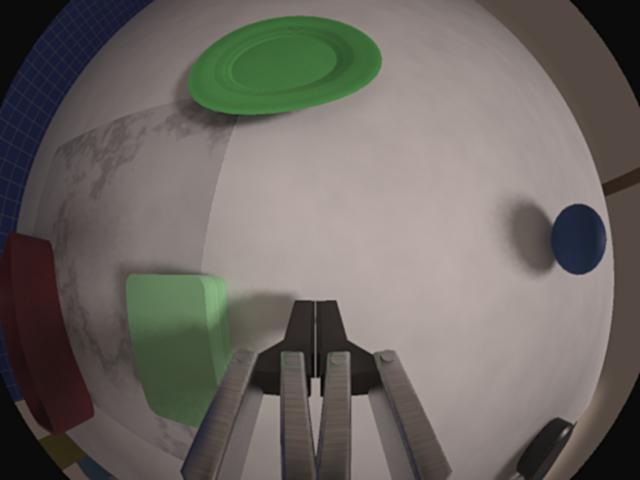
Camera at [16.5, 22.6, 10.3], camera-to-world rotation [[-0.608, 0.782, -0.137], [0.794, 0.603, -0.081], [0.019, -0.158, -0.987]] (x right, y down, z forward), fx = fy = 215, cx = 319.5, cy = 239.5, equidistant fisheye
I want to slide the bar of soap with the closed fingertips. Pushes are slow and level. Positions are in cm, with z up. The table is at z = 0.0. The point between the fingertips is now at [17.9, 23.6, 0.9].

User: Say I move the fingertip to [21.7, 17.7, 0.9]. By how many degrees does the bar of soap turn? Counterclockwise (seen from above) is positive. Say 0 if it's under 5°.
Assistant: 40
